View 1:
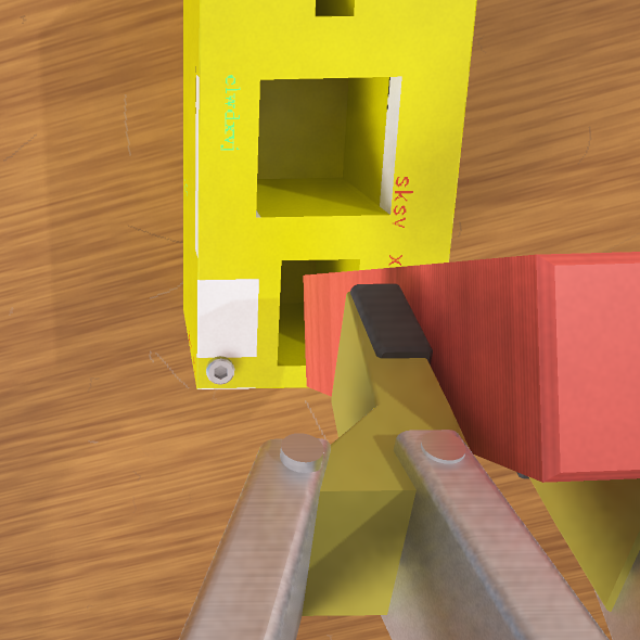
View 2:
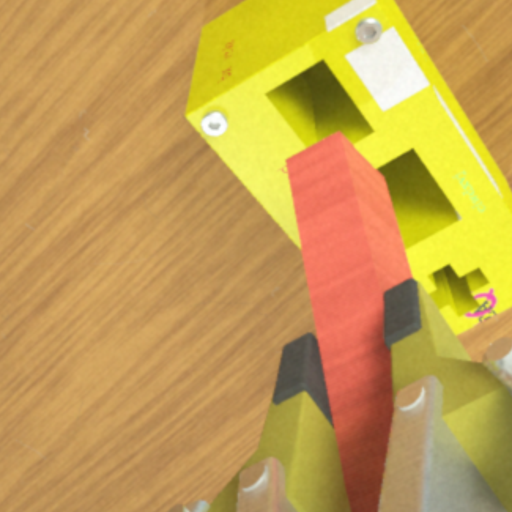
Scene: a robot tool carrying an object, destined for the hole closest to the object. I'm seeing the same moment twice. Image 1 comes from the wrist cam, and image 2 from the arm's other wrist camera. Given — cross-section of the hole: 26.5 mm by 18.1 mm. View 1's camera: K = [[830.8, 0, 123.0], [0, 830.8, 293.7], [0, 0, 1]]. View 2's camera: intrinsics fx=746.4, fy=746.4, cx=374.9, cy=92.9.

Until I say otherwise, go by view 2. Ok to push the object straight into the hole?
Not yet. Tilt the object's rear end 4° left and 19° closer to the camera, pivoting on its leading end. Move the object 1.8 mm left and 3.4 mm closer to the camera. Then guide it straight in.
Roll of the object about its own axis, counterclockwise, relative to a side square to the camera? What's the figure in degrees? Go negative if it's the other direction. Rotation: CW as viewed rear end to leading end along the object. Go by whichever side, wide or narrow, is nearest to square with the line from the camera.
21
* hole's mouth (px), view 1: [317, 313]
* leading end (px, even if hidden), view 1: [338, 329]
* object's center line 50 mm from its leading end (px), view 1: [439, 343]
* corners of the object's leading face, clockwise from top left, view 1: [307, 281], [365, 279], [368, 377], [310, 379]
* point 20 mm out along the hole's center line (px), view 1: [337, 346]
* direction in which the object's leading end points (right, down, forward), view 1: [-0.05, 0.00, 1.00]
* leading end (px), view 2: [335, 164]
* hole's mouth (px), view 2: [321, 113]
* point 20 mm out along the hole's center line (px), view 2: [326, 154]
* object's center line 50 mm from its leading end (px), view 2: [382, 359]
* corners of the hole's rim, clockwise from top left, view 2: [264, 93], [323, 58], [375, 131], [319, 164]
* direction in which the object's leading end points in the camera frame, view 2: [-0.22, -0.71, 0.67]
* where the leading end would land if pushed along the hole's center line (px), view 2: [329, 123]
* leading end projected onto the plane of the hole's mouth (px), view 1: [317, 298]
